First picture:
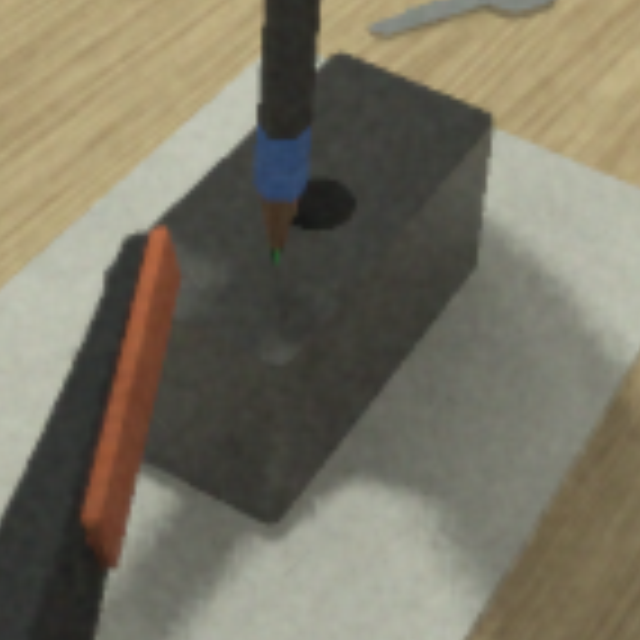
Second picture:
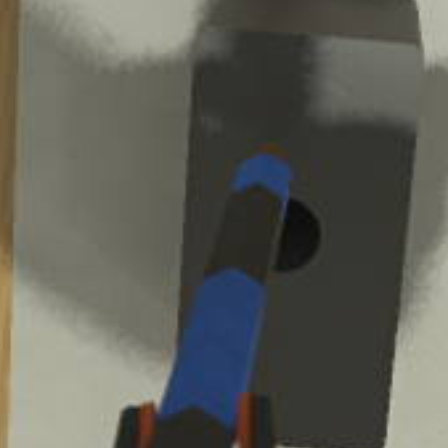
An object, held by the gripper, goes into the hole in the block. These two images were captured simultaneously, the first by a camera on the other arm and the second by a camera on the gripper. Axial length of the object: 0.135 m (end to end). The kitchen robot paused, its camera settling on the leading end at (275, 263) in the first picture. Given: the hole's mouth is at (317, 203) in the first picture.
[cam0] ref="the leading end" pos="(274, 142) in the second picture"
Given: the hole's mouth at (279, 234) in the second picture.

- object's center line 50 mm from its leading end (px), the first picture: (290, 36)
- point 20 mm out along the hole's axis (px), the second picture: (271, 284)
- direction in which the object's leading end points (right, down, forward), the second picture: [0.06, -0.24, 0.97]
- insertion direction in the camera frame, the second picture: [0.05, -0.24, 0.97]
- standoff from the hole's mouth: 0.2 mm
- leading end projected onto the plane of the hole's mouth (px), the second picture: (274, 141)
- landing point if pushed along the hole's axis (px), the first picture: (275, 263)
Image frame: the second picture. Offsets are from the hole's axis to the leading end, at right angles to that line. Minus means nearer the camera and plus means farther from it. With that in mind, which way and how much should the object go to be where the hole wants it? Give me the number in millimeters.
+16.2 mm
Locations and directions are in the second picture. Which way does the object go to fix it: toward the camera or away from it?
Away from the camera, 16.2 mm.
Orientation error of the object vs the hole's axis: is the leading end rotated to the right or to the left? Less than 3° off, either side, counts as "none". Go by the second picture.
none
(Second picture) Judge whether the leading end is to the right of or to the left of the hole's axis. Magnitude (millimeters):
left, 3.9 mm
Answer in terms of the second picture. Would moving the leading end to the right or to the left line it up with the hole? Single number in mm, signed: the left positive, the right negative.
-3.9
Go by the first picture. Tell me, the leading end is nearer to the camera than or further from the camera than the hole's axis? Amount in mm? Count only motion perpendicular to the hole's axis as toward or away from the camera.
nearer, 15.1 mm
